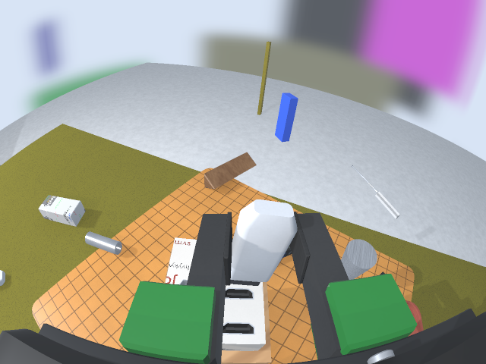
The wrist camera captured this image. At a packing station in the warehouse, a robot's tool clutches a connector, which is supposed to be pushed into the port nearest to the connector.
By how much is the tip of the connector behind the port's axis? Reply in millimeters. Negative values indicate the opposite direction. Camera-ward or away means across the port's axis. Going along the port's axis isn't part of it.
3.1
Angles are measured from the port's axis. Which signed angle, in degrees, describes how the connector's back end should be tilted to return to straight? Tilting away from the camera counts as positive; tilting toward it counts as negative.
-4.5°
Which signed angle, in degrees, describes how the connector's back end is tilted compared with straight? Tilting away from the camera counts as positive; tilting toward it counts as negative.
+4.5°
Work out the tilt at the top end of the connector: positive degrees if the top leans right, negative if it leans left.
+5.5°
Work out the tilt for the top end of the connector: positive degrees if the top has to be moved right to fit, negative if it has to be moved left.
-5.5°
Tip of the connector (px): (243, 281)
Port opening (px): (238, 293)
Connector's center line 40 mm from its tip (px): (266, 227)
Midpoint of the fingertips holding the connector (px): (261, 226)
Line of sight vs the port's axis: 22.1°
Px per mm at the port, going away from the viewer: 1.8
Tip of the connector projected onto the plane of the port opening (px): (241, 289)
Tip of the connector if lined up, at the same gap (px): (239, 286)
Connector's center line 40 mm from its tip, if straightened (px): (254, 231)
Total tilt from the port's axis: 7.1°
